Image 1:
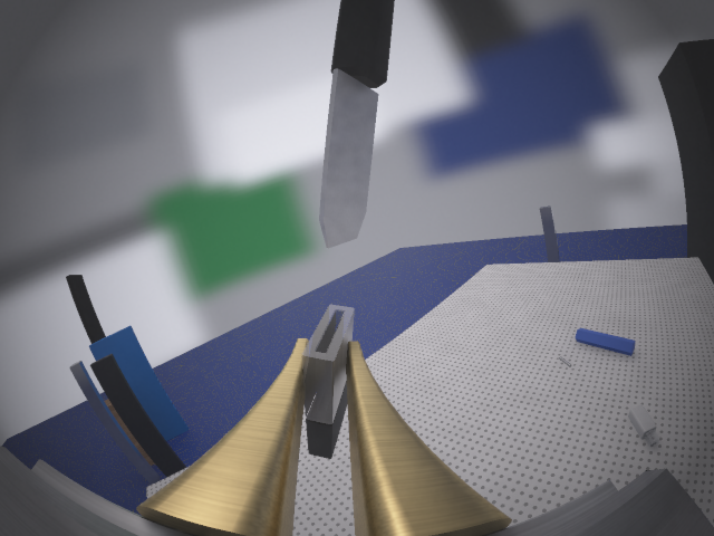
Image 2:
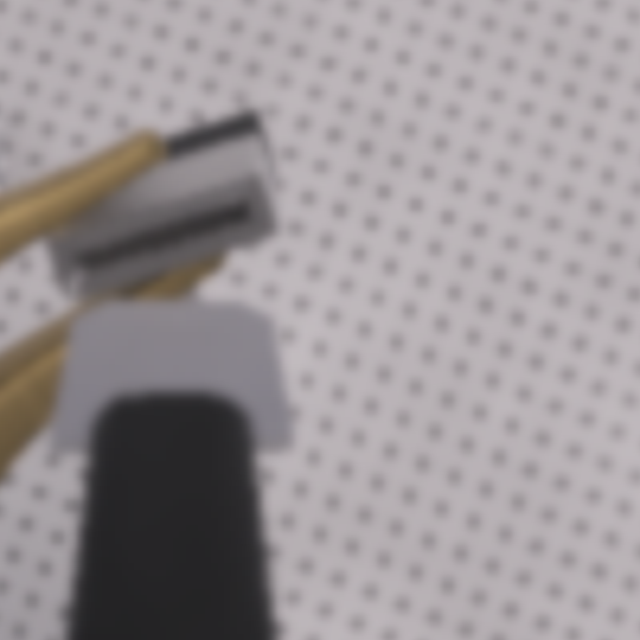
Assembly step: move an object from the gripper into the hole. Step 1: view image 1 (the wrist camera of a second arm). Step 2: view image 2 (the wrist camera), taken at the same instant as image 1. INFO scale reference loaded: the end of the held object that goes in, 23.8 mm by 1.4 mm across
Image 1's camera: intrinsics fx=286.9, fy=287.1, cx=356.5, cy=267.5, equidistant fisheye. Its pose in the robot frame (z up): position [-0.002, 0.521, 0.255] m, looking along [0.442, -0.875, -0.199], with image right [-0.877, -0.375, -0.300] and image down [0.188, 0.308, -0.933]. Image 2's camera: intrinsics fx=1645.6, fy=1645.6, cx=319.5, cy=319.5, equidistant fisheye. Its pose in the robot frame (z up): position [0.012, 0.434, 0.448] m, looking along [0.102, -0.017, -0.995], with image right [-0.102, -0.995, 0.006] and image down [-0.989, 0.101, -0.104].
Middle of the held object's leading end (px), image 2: x=173, y=303
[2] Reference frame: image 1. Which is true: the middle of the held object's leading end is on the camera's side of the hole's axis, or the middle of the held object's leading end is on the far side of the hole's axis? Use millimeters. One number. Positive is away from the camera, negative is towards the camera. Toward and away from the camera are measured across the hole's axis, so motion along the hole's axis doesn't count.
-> 1.9
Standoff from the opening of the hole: 28.4 mm
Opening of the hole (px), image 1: x=331, y=328
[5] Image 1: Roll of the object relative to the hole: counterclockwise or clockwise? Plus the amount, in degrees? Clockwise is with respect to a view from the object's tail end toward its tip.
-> Clockwise, 18°
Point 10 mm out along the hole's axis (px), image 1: x=332, y=301
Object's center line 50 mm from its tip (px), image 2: x=172, y=461
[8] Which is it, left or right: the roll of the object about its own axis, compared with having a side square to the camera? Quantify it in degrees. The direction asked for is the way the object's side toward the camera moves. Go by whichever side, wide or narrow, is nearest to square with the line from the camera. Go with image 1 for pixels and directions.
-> Left, 30°
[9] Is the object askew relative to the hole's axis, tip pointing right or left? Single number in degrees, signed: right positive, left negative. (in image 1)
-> -2
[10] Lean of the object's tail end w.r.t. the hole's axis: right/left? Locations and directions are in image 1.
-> Right
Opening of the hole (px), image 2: x=161, y=238
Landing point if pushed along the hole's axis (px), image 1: x=338, y=325
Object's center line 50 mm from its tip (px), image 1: x=360, y=71
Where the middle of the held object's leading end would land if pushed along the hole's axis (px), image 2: x=181, y=245
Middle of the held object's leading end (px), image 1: x=342, y=242
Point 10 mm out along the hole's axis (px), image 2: x=158, y=256
